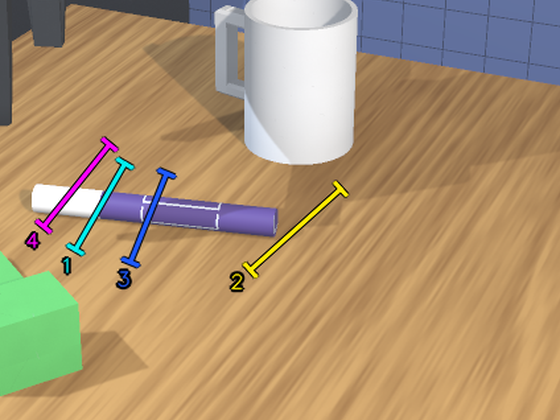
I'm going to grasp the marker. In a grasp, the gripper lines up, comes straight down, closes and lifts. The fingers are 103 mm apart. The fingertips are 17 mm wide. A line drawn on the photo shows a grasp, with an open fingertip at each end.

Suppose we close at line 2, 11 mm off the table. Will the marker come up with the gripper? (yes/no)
no
